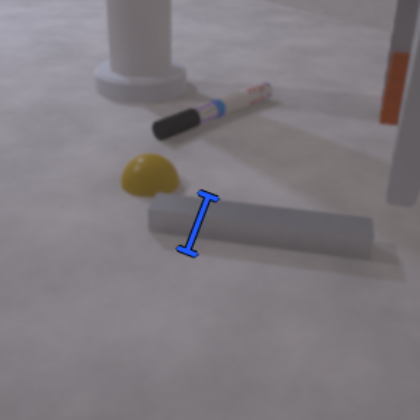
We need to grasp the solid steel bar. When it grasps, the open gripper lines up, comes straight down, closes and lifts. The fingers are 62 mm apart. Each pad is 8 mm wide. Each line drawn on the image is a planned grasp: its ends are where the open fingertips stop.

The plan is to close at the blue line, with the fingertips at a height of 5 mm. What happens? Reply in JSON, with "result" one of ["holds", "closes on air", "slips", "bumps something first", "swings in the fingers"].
{"result": "holds"}
